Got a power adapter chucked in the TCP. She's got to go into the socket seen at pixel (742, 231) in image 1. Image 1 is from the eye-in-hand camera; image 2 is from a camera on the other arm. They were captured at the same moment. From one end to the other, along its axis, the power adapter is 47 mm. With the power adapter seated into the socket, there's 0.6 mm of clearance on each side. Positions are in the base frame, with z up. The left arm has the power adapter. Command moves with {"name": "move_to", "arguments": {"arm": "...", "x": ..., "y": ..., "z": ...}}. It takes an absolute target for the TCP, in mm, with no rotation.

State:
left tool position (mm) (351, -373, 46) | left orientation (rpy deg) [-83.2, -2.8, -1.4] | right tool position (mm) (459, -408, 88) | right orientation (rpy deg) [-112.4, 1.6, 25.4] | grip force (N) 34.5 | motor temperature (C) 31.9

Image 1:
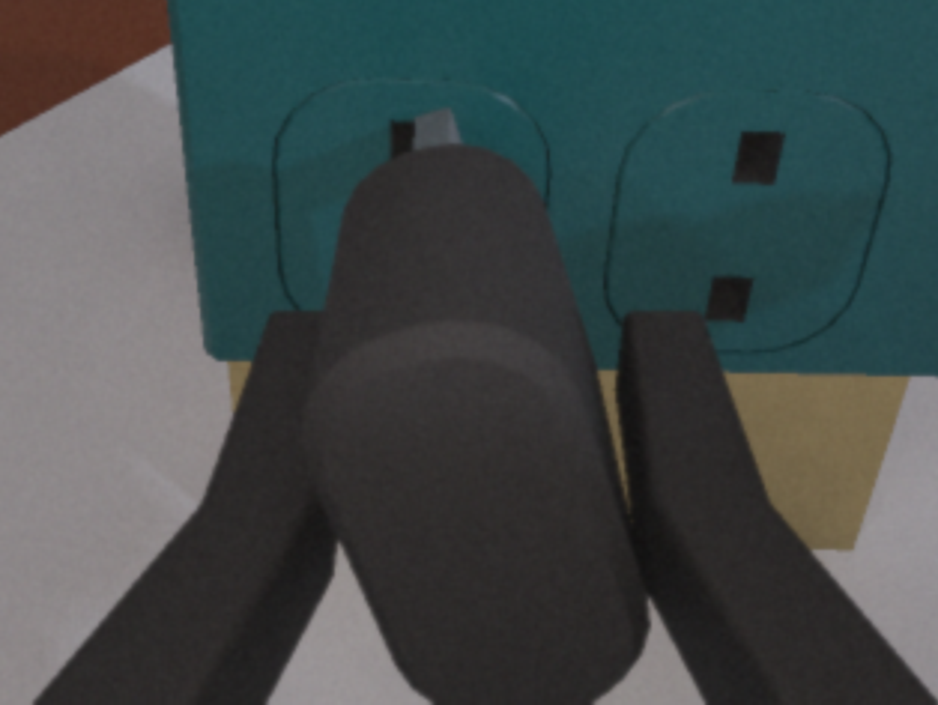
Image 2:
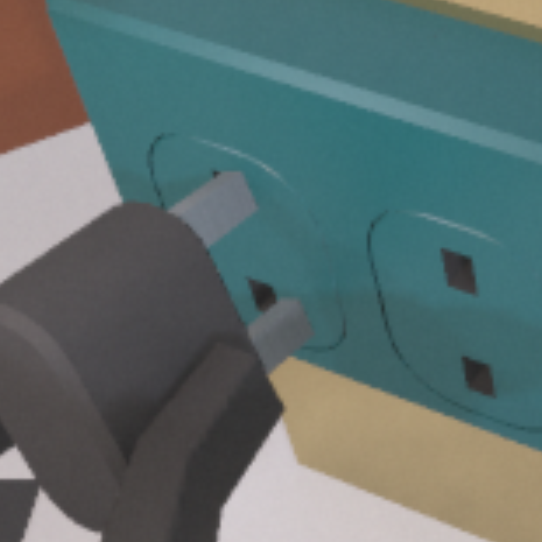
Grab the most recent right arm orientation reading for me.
[-112.4, 1.6, 25.4]
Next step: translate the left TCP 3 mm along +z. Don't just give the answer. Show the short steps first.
Now at (351, -373, 46)
Move by (0, 0, 3)
x: 351 + 0 = 351
y: -373 + 0 = -373
z: 46 + 3 = 49
Final answer: {"name": "move_to", "arguments": {"arm": "left", "x": 351, "y": -373, "z": 49}}
